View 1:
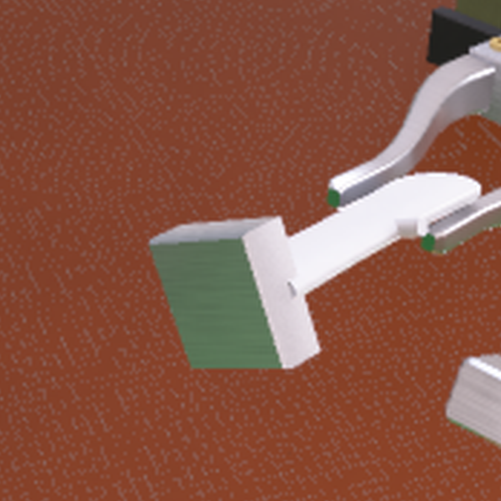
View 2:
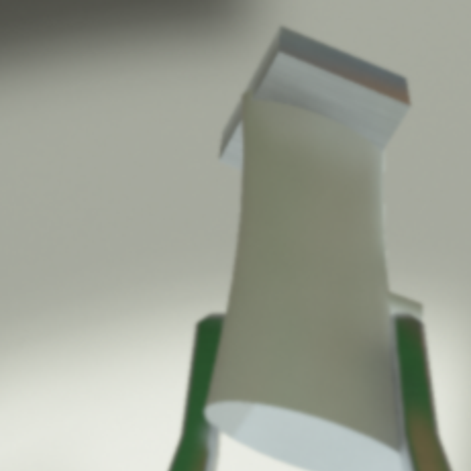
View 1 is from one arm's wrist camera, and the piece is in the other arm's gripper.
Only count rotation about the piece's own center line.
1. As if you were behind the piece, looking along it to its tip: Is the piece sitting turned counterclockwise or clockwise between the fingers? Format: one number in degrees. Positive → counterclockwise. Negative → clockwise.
-26

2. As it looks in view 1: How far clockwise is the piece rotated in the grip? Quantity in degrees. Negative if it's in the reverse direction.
-26

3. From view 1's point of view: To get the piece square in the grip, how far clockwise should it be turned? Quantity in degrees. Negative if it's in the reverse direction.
26

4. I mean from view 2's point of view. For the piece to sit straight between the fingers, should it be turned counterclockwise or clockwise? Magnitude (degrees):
Counterclockwise, 26°
